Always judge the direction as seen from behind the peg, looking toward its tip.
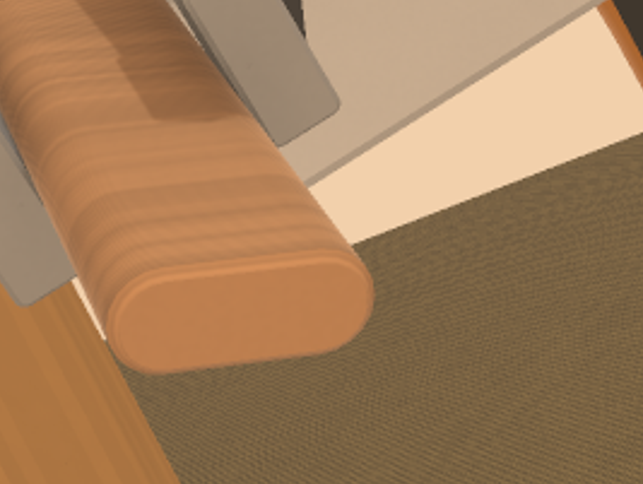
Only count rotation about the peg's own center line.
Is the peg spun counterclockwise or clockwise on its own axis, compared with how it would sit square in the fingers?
counterclockwise
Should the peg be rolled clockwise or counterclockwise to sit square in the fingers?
clockwise
